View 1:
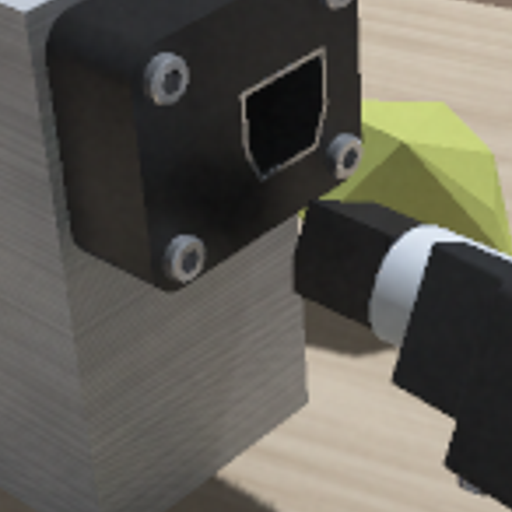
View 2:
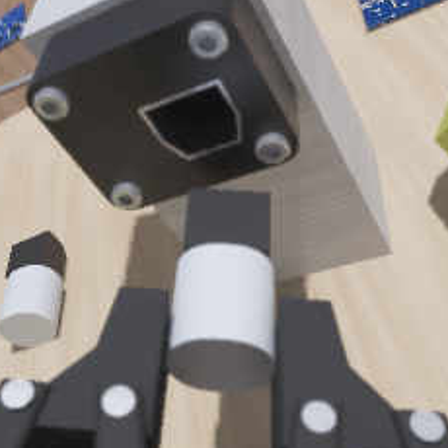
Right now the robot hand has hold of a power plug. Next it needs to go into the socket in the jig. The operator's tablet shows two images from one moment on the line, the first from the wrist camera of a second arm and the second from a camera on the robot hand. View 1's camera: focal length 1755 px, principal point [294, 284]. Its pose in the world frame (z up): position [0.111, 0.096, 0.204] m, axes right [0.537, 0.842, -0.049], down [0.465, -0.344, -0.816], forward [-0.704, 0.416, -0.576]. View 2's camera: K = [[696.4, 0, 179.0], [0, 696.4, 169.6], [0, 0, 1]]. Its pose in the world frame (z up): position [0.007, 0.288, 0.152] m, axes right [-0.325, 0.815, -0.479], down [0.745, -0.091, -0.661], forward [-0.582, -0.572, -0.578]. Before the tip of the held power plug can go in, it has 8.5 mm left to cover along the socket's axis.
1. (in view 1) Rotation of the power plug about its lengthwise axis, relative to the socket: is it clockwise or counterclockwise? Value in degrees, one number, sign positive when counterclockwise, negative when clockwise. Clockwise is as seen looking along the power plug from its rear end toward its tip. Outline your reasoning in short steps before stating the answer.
Across its tip, its midline runs from [315, 290] to [341, 200]
Matched to the socket, that would run from [329, 284] to [326, 205]
So it's rolled about 28° clockwise
Answer: -28

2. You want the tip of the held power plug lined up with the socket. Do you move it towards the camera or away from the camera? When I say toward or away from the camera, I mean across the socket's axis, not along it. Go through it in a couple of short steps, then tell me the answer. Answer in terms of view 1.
View 1: tip at [328, 245], socket at [286, 118]
View 2: tip at [228, 213], socket at [196, 123]
Let g be the gap along the axis, d the offset away from view 1's camera, and s the offset downward in view 1
s ≈ 15.0 mm
In view 1 it looks 13.0 mm out along the axis: 0.8 g + 0.6 d - 0.02 s = 13.0
In view 2 it looks 8.8 mm across the axis (right is positive): 0.99 d - 0.13 s = 8.8
Solving: g = 8.5 mm, d = 10.9 mm
Answer: Towards

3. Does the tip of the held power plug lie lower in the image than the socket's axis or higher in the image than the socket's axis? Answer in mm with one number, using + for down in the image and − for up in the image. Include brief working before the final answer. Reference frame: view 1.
Tip at [328, 245], socket at [286, 118]
Gap along the axis ≈ 8.5 mm
Pushed straight in, it lands at [286, 226]
Its miss has a component of 100.0 px down in the image
Scale that way ≈ 6.66 px/mm
Offset = 100.0 / 6.66 = 15.0 mm
Answer: 15.0
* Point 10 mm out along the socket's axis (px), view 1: [337, 138]
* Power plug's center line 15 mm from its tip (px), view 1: [406, 280]
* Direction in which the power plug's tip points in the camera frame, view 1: [-0.75, -0.35, 0.56]
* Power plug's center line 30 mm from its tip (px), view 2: [221, 336]
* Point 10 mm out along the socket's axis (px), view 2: [192, 157]
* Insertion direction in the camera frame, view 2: [0.09, -0.69, 0.72]
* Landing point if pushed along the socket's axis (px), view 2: [229, 184]
